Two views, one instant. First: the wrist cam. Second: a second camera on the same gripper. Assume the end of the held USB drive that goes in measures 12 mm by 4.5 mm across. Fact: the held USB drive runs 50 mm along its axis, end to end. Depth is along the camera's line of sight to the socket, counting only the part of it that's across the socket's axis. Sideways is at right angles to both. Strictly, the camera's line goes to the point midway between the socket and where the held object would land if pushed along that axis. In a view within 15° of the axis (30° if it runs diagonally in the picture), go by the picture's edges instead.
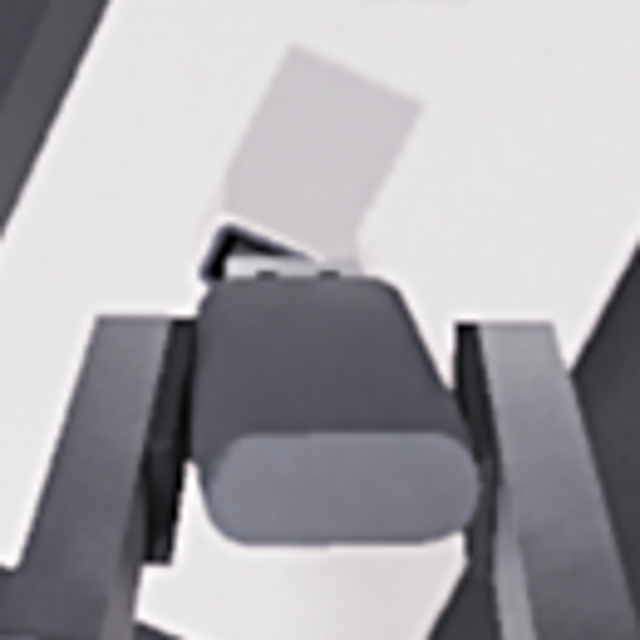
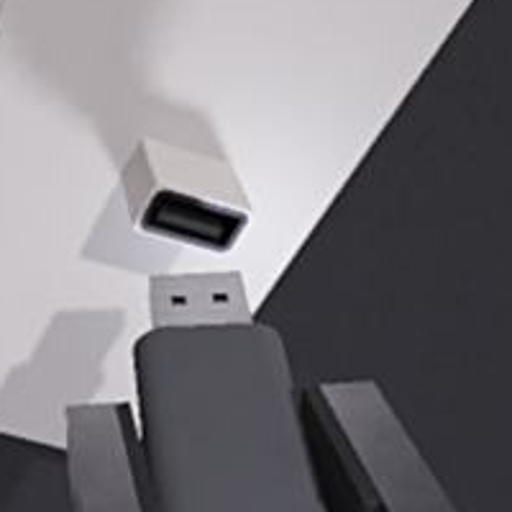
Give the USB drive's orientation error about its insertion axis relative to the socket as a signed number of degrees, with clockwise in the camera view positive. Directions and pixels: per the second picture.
-24°

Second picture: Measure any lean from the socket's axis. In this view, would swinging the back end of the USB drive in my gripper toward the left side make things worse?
Yes

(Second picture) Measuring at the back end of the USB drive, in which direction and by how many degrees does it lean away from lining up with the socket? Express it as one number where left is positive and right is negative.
+5°

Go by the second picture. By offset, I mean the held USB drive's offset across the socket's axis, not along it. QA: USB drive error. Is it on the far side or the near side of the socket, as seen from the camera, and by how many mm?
Far side, 3 mm

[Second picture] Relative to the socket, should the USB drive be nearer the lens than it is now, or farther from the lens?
Nearer

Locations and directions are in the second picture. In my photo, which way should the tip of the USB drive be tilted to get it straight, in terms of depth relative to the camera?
Away from the camera

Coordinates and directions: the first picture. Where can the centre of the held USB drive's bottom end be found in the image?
(293, 282)

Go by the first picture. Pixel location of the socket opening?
(275, 278)

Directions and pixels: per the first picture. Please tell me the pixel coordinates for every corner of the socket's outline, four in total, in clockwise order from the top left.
(227, 229), (346, 281), (323, 327), (204, 275)

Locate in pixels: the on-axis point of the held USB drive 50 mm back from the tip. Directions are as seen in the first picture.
(340, 489)

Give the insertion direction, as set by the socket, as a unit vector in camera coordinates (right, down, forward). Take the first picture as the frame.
[-0.04, -0.21, 0.98]

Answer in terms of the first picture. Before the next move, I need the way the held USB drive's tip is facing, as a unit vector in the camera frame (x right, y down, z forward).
[-0.09, -0.11, 0.99]

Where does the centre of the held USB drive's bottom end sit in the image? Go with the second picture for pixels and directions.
(193, 284)

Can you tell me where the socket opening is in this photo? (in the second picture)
(193, 221)

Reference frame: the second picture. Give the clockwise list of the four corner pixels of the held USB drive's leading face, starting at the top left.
(148, 274), (240, 268), (237, 294), (147, 298)

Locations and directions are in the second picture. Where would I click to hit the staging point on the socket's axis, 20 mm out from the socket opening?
(221, 301)

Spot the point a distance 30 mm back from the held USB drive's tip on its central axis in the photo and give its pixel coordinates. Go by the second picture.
(223, 452)

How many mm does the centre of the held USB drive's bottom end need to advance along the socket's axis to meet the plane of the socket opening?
10 mm

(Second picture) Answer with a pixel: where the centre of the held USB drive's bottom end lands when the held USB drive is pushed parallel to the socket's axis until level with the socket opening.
(180, 244)

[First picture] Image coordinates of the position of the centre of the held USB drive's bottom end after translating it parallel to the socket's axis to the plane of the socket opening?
(293, 243)

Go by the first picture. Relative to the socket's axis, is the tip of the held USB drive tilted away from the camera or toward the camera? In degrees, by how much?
away, 6°

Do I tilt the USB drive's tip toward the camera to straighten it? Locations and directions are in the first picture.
Yes.
